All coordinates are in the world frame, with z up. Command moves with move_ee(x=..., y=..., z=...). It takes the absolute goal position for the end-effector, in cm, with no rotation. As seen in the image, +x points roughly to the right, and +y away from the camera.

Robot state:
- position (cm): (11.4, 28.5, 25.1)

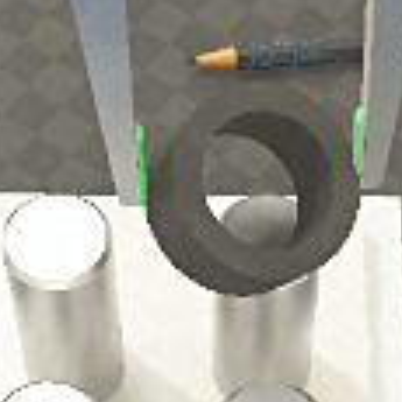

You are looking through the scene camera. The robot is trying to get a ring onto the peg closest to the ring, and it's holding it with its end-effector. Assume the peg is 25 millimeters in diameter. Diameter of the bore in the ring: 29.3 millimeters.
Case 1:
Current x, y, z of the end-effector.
(11.4, 28.5, 25.1)
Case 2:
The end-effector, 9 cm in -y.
move_ee(x=11.4, y=19.5, z=25.1)
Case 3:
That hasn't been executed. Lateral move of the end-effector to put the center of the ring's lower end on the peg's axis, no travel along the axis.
move_ee(x=12.1, y=28.4, z=25.1)
